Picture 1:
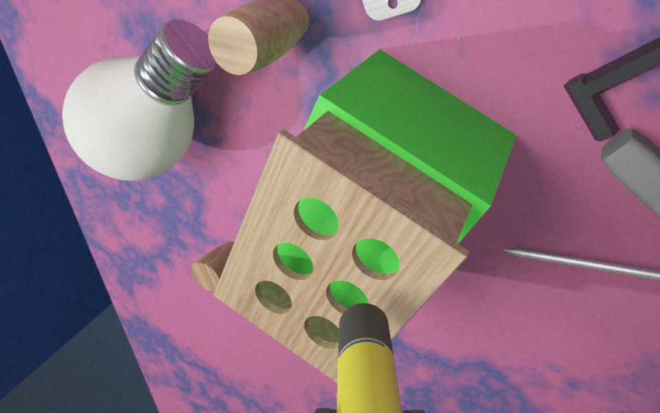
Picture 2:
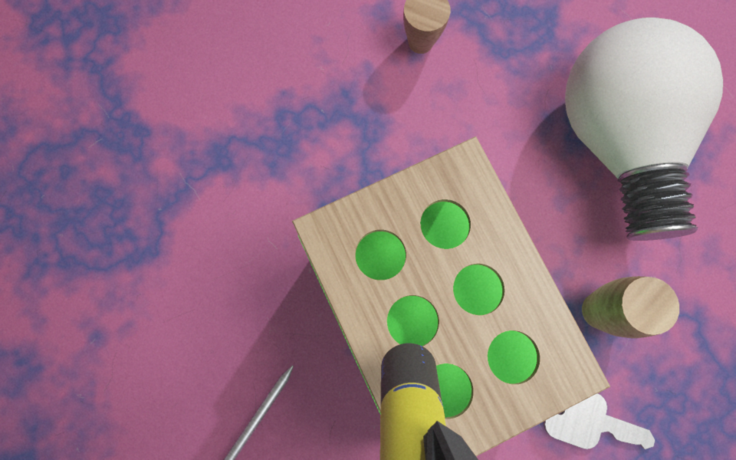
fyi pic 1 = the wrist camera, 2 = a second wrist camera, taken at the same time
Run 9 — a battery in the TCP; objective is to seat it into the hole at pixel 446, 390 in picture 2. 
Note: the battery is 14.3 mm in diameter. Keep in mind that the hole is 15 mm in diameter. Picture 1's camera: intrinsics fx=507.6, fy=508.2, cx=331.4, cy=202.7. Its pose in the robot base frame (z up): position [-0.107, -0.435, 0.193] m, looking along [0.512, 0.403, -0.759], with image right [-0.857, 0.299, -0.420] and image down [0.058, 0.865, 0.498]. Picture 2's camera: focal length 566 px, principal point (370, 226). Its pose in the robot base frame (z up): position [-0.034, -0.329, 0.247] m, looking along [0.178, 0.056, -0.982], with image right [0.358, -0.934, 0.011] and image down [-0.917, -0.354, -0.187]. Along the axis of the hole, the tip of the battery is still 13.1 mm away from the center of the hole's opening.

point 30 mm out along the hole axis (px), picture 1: (332, 329)
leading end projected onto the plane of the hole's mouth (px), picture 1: (379, 295)
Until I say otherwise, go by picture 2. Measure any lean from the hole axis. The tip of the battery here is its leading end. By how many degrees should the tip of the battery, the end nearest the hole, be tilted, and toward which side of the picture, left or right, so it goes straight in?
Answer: 2° to the left
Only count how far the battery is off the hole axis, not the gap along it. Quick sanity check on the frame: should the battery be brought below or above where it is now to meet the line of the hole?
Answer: Below
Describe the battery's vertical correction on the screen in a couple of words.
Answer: Move it down
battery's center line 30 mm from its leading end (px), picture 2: (414, 443)
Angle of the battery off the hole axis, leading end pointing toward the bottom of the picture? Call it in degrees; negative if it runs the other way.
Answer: -28
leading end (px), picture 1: (363, 324)
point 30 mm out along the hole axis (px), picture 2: (465, 404)
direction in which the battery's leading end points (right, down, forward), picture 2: [0.02, -0.30, 0.95]
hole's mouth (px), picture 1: (375, 259)
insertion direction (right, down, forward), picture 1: [0.42, -0.50, 0.76]
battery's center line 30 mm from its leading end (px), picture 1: (368, 392)
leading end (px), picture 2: (408, 366)
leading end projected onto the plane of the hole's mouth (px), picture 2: (404, 364)
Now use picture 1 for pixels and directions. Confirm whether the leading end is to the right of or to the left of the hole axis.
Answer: right
